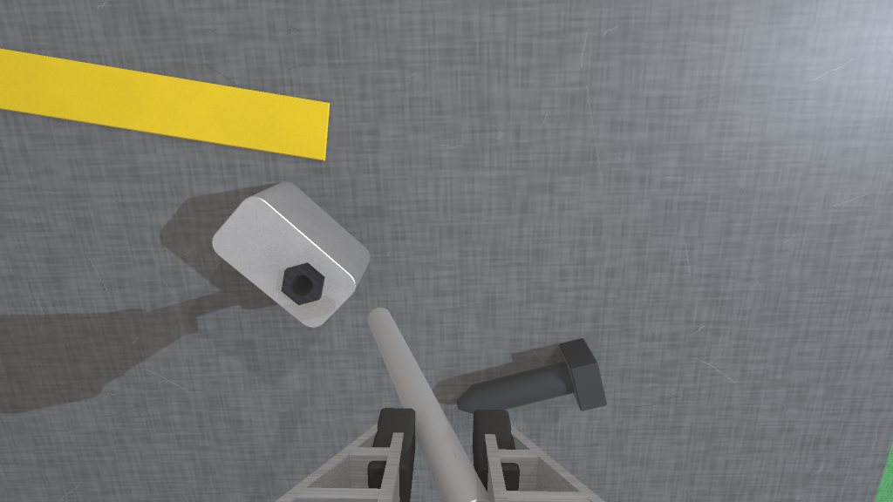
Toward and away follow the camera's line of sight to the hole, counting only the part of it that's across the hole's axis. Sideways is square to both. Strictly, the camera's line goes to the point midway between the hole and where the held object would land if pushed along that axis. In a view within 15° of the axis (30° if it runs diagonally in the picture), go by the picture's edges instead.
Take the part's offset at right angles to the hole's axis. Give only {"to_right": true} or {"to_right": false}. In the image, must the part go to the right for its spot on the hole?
{"to_right": false}
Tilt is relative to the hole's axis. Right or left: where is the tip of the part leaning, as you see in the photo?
left
